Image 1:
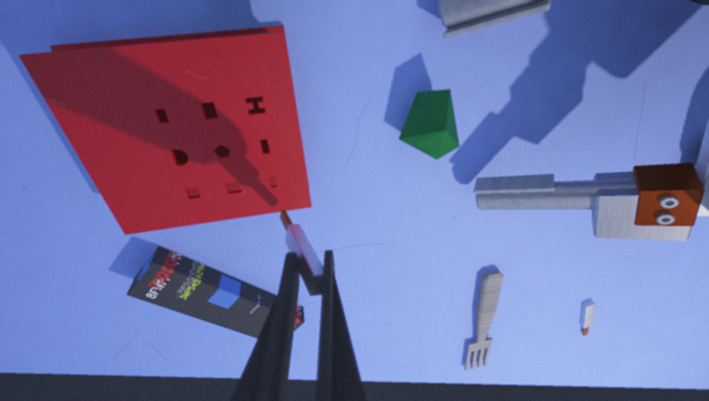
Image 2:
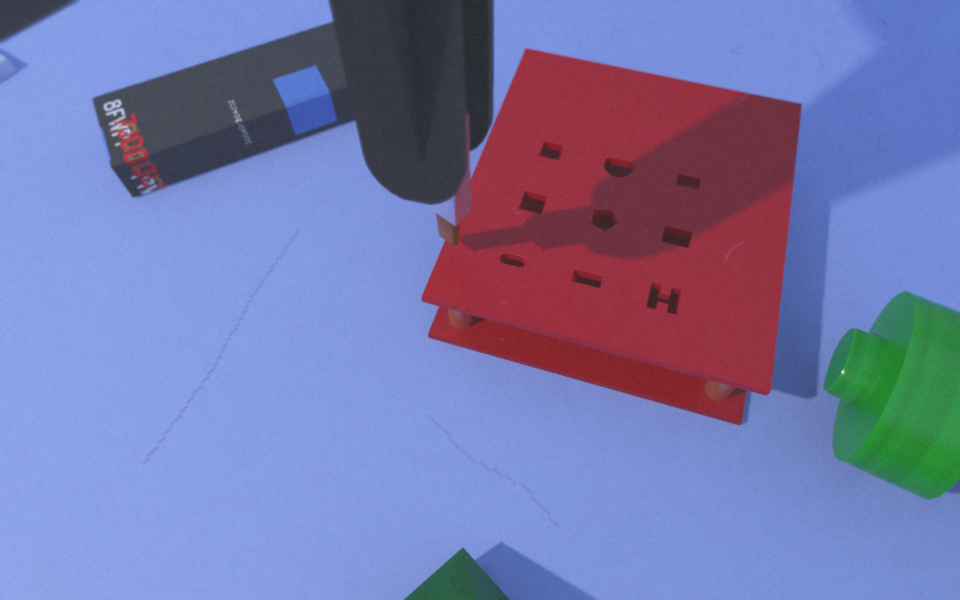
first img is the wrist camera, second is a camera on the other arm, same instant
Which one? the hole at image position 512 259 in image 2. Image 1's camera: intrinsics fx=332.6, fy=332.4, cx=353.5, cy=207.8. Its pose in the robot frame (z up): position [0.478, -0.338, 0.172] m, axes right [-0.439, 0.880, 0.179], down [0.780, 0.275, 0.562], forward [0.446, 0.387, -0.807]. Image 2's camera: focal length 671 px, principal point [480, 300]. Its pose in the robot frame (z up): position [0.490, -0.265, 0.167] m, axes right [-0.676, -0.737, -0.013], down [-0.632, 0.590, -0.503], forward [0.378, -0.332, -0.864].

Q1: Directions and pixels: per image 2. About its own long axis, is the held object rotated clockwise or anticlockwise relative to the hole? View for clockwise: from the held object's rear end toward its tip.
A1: clockwise

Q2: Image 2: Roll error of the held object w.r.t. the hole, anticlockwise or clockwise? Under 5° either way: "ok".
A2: clockwise

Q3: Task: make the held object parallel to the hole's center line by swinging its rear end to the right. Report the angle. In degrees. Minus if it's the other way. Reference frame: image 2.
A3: -1

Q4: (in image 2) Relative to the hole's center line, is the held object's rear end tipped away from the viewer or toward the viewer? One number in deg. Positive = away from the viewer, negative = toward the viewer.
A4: -15

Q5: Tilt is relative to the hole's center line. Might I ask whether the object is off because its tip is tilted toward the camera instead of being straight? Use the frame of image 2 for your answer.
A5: No

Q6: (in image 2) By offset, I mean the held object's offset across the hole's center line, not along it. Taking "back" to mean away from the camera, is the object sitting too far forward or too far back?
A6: too far back

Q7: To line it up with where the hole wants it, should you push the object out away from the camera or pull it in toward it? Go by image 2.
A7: Pull in

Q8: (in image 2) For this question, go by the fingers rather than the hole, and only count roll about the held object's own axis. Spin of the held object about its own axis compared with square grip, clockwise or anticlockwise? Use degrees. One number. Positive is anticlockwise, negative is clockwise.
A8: -17

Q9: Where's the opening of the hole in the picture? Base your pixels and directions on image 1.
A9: [273, 182]

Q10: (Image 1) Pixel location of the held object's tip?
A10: [282, 214]

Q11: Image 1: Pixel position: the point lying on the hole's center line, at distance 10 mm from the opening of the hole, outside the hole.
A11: [272, 196]

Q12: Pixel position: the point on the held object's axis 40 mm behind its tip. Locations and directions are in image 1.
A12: [312, 273]

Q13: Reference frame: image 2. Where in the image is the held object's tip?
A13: [449, 236]

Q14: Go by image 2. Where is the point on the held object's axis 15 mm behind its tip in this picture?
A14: [446, 205]

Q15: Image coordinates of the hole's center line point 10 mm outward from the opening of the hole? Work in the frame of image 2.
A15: [514, 229]

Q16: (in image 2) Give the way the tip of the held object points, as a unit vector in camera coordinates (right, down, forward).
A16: [-0.01, 0.27, 0.96]

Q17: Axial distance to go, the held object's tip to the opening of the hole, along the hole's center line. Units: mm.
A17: 4.5 mm

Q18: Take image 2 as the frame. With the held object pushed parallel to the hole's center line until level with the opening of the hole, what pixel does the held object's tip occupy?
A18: [450, 250]

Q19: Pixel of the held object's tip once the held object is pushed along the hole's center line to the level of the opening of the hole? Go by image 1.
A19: [282, 207]
